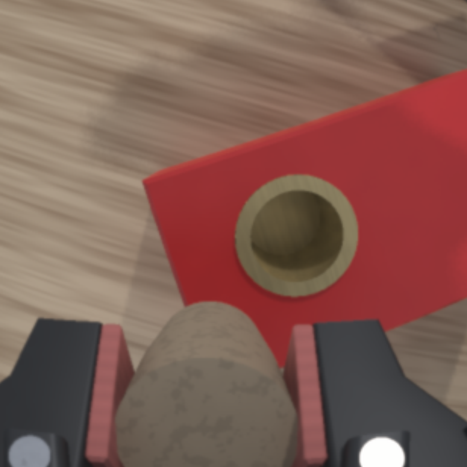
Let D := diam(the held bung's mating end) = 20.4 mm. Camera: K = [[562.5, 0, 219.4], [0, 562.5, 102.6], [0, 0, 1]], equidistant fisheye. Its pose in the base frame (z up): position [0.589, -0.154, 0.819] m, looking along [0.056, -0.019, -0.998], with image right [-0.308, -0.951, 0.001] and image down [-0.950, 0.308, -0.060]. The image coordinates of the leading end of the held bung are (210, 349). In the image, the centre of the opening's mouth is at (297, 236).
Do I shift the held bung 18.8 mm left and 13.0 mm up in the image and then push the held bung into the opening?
No. That move goes the wrong way. Shift the held bung 18.8 mm right and 13.0 mm up in the image. Then slide it straight in.
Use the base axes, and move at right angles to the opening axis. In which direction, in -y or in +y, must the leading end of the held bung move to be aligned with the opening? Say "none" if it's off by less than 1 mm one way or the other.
-y
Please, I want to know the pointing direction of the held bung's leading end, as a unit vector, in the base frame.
[0.00, 0.00, -1.00]
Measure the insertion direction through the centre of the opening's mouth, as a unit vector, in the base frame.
[0.00, 0.00, -1.00]
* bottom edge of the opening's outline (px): (296, 282)
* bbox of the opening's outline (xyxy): [250, 190, 343, 282]
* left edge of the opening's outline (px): (250, 237)
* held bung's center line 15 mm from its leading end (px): (208, 387)
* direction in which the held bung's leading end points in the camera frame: [0.00, 0.06, 1.00]
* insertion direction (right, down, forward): [0.00, 0.06, 1.00]
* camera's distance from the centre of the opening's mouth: 12.6 cm
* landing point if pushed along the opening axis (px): (212, 294)
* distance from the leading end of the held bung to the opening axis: 22.9 mm
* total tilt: 0.0°
